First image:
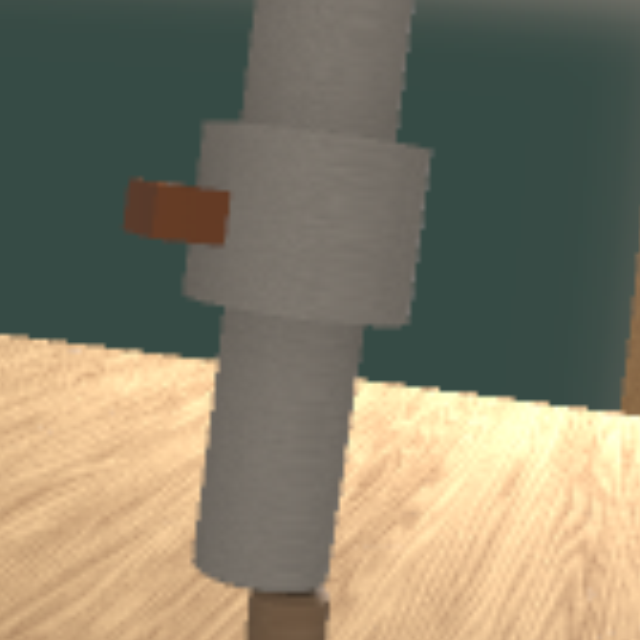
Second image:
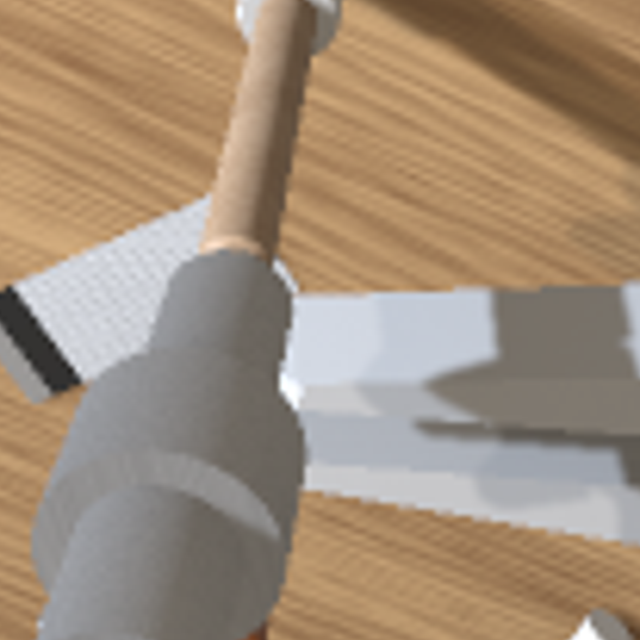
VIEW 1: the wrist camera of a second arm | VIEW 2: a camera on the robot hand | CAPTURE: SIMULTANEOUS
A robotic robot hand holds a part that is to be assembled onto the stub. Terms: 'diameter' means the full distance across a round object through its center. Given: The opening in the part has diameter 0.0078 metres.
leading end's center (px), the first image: [259, 572]
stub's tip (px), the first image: [291, 585]
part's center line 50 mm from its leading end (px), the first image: [331, 28]
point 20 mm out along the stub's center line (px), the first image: [311, 374]
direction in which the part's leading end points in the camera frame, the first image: [-0.12, 0.98, 0.14]
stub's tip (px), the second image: [233, 272]
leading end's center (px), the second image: [229, 305]
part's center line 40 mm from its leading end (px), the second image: [158, 555]
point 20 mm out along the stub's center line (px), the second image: [207, 392]
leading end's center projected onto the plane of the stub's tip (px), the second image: [230, 299]
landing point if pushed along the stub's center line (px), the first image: [258, 583]
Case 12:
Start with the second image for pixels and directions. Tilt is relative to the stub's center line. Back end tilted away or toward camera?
toward
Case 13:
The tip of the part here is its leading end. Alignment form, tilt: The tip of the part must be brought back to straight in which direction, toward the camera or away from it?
The tip must be brought back 2.7° toward the camera.
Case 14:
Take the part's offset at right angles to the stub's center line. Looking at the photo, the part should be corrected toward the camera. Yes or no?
Yes
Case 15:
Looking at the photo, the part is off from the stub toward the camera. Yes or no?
No
